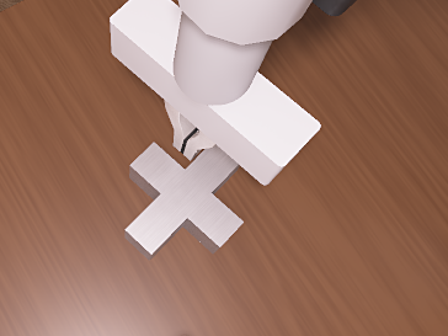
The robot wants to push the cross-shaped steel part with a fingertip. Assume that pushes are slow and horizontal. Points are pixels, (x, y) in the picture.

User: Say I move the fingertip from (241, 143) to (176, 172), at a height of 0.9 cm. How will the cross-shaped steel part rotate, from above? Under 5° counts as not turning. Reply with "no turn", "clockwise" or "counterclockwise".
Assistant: counterclockwise
